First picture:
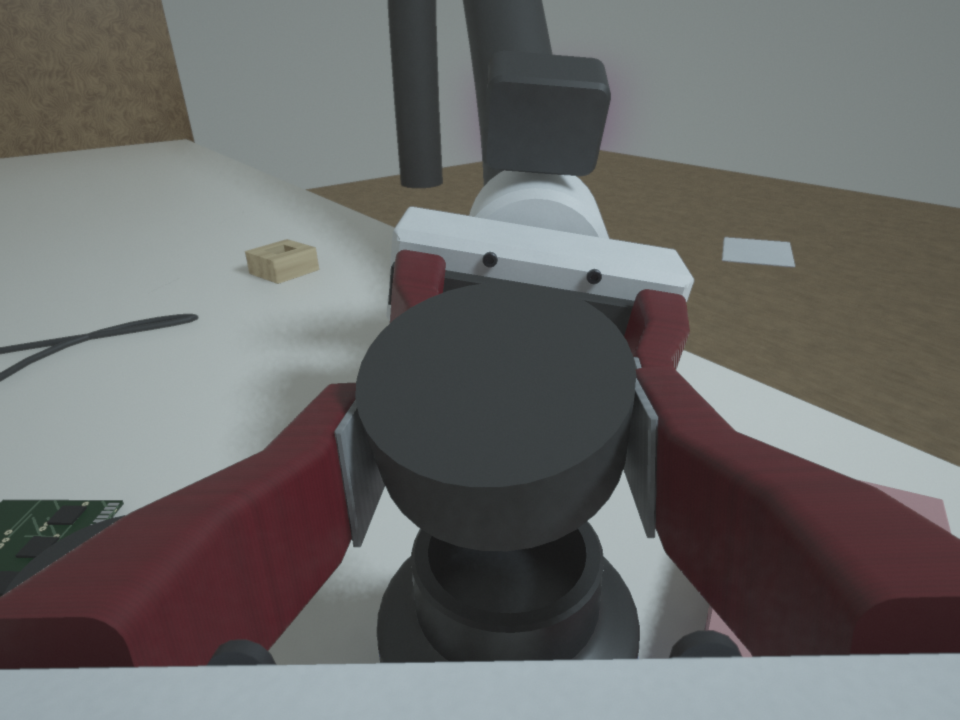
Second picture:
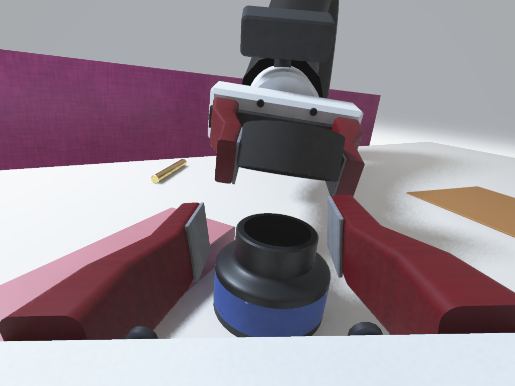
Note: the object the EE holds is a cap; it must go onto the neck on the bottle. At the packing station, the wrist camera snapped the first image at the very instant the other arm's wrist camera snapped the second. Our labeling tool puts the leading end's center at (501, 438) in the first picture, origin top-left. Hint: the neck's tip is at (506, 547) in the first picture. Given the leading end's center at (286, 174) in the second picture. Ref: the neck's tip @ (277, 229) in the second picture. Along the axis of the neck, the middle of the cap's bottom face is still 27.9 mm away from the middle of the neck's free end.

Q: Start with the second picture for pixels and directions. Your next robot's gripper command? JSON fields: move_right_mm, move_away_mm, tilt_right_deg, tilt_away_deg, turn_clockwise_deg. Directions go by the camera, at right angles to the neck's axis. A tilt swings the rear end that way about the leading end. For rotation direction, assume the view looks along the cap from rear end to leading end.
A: {"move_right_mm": -0.9, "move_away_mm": -0.4, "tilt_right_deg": -1, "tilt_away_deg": -17, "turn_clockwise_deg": 0}
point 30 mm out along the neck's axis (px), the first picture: (506, 427)
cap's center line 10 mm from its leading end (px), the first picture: (497, 403)
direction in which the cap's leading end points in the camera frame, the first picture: [0.09, 0.70, 0.71]
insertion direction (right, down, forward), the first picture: [0.02, 0.88, 0.47]
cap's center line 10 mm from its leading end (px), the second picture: (290, 152)
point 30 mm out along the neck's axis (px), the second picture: (285, 169)
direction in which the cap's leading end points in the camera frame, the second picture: [-0.15, 0.99, 0.04]
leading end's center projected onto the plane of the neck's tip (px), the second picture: (279, 229)
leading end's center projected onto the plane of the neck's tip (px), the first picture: (502, 548)
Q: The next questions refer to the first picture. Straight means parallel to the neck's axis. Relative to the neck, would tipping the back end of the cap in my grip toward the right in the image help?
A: Yes
